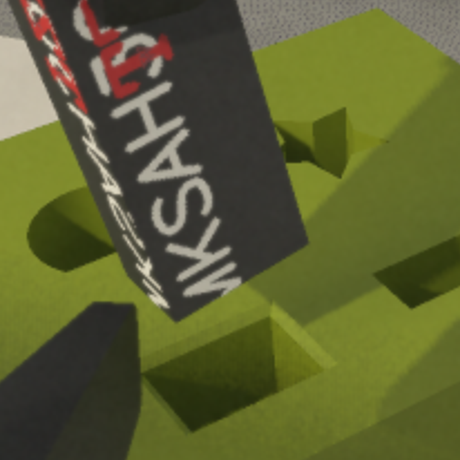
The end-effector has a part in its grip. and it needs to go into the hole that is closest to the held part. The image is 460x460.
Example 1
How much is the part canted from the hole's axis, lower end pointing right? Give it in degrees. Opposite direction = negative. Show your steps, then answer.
Lower end at (218, 262)
30 mm back along its center line: (168, 126)
If it were straight, that would be at (201, 122)
The difference has a component of 33.0 px left
At about 5.93 px/mm, that's 33.0 / 5.93 = 5.6 mm
Its top leans asin(5.6 / 30) = 11° that way, so its lower end points right
Answer: 11
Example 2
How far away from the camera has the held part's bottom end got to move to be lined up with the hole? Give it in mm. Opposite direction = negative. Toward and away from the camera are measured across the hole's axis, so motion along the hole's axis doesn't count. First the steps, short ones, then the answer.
Lower end at (218, 262), hole at (232, 364)
Gap along the axis ≈ 25.7 mm
Pushed straight in, it lands at (230, 364)
Its miss has a component of 0.2 px closer to the camera
Scale that way ≈ 3.36 px/mm
Offset = 0.2 / 3.36 = 0.1 mm
Answer: 0.1
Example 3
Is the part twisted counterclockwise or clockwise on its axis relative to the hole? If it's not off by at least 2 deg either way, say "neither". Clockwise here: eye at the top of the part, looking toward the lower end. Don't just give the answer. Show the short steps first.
Across its lower end, its midline runs from (154, 299) to (280, 226)
Matched to the hole, that would run from (154, 299) to (280, 226)
So it's rolled about 0°
Answer: neither
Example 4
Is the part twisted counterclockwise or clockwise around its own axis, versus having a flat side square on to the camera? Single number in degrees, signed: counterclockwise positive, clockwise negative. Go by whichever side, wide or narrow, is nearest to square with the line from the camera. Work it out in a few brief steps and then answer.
Across its lower end, its midline runs from (154, 299) to (280, 226)
Square to the camera, that would run from (147, 287) to (288, 237)
So it's rolled about 18° counterclockwise
Answer: 18
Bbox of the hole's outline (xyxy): [139, 307, 324, 425]
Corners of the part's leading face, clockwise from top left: (132, 277), (255, 206), (305, 246), (177, 322)
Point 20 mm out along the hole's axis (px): (222, 285)
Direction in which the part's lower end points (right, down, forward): [0.20, 0.69, 0.70]
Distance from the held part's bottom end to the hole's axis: 0.3 mm
